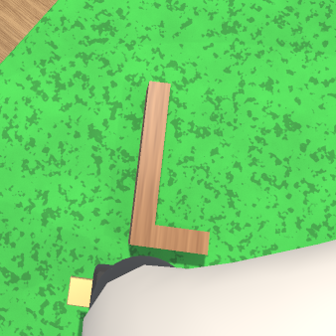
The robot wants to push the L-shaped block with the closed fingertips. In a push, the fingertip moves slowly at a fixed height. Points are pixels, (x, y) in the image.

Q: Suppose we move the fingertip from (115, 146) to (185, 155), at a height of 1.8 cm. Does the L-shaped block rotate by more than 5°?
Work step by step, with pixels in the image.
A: In the image, it goes mostly right.
The center of mass is at (156, 181).
The push's line passes above the center of mass.
Pushing right, above the center of mass, turns it clockwise.
Answer: Yes.
